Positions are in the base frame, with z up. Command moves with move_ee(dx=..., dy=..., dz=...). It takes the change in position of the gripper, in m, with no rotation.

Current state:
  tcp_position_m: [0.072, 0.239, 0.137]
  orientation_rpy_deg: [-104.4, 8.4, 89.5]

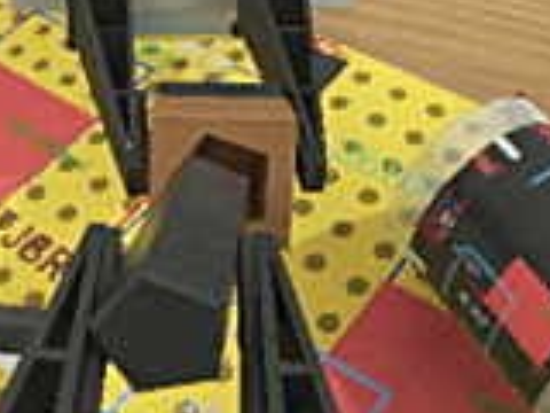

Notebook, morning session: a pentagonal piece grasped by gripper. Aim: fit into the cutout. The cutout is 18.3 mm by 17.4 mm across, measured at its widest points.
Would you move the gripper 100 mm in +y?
move_ee(dx=0.000, dy=0.100, dz=0.000)
